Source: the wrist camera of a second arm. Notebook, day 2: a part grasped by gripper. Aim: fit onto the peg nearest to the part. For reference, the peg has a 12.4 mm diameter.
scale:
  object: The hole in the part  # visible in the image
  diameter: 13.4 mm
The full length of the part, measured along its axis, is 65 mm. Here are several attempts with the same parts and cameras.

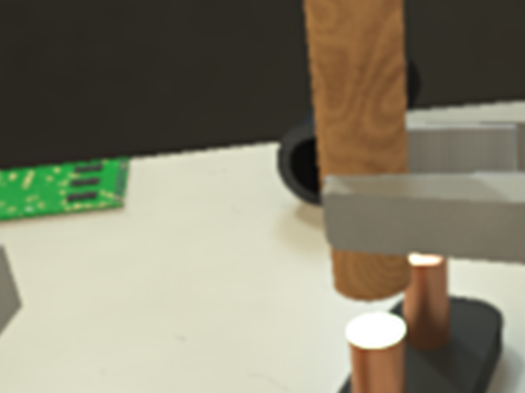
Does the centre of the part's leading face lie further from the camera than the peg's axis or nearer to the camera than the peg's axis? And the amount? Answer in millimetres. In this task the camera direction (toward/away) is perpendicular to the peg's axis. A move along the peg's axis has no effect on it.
0.0 mm
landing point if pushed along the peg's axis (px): [375, 330]

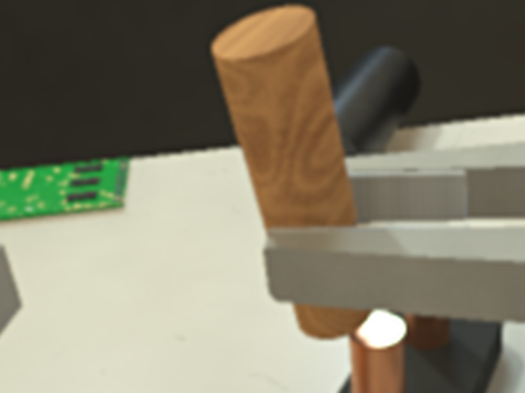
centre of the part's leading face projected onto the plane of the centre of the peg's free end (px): [337, 330]

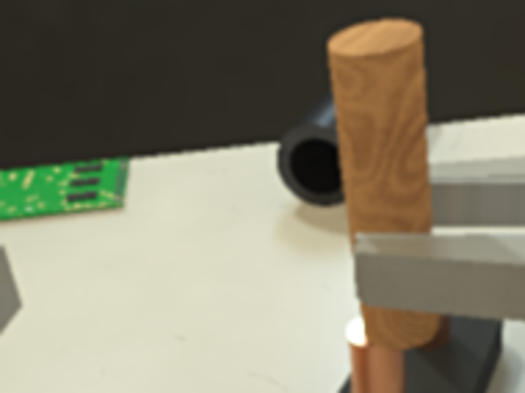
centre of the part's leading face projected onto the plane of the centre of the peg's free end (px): [400, 329]

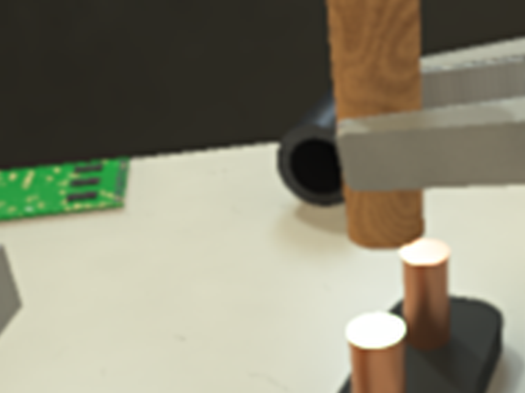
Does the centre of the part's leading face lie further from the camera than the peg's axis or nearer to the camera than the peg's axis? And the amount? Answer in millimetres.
further, 6.5 mm
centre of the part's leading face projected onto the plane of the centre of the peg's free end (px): [390, 313]
